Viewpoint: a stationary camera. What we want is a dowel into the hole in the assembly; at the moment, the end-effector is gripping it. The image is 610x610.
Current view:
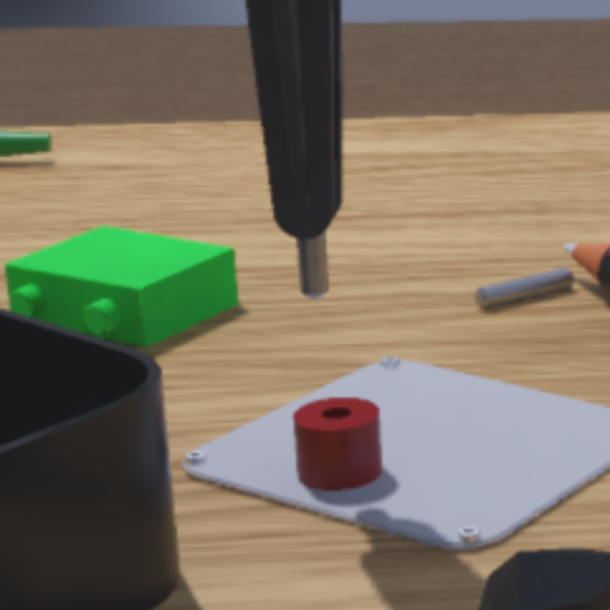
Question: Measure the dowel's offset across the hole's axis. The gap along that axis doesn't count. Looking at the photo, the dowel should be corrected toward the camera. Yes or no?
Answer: Yes
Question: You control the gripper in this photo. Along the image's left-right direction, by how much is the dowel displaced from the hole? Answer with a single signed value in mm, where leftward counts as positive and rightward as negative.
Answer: +3.1 mm
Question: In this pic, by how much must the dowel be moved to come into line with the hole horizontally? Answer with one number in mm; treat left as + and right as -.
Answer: -3.1 mm
